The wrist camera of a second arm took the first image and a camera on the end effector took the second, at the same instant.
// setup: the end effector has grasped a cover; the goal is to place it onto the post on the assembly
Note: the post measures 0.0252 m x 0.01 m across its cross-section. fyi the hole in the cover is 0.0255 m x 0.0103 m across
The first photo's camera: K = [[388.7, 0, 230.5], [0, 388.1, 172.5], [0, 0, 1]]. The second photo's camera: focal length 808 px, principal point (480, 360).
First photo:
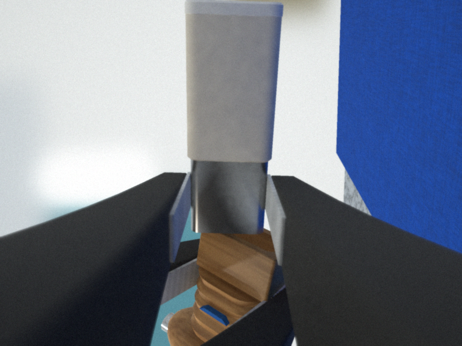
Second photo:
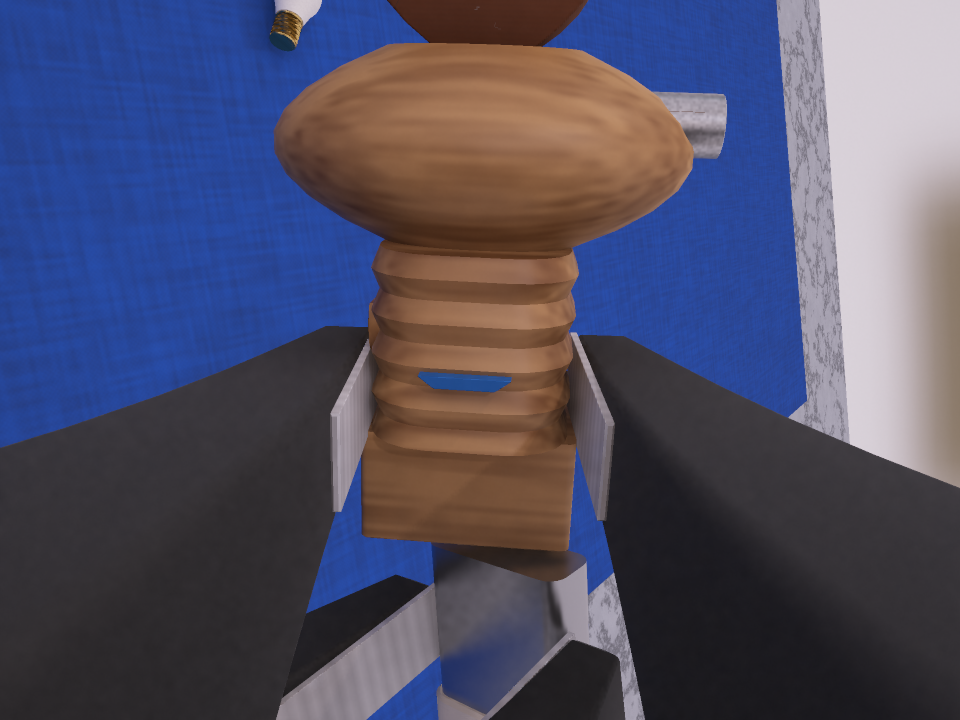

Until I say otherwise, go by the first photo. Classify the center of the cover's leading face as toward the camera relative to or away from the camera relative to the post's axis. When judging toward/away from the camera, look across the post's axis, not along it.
Away
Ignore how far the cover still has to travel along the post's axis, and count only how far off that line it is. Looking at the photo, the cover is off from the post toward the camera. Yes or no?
No
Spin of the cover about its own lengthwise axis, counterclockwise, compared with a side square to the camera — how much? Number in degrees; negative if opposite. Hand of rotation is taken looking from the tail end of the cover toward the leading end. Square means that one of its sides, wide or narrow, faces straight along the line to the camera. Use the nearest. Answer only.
27
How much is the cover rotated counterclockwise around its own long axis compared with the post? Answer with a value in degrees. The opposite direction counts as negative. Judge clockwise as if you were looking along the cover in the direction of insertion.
35
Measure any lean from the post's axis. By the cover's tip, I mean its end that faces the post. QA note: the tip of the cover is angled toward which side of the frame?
Right
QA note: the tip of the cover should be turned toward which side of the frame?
Left
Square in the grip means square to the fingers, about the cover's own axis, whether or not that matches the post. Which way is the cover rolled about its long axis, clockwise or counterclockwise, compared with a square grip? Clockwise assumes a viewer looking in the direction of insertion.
Clockwise
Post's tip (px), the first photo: (227, 226)
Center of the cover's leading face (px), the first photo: (248, 233)
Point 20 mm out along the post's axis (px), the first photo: (226, 273)
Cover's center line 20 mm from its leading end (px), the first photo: (239, 279)
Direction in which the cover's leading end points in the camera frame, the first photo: [0.16, -0.92, -0.36]
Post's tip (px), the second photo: (505, 549)
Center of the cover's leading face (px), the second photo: (468, 519)
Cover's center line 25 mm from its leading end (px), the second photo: (473, 370)
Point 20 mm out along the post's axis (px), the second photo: (498, 424)
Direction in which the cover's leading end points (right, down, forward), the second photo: [-0.04, 0.95, 0.29]
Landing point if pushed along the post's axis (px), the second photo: (469, 536)
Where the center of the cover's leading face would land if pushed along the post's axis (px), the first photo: (249, 226)
